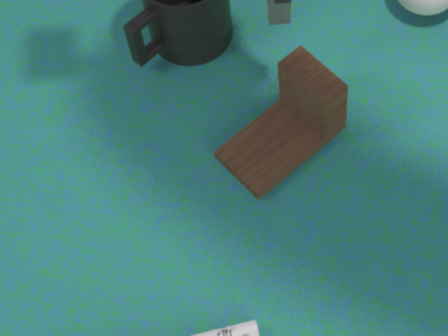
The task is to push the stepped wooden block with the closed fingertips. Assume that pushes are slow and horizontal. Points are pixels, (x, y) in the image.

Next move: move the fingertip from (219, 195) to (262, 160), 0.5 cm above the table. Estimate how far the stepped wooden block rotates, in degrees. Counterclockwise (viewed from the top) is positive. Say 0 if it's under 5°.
0
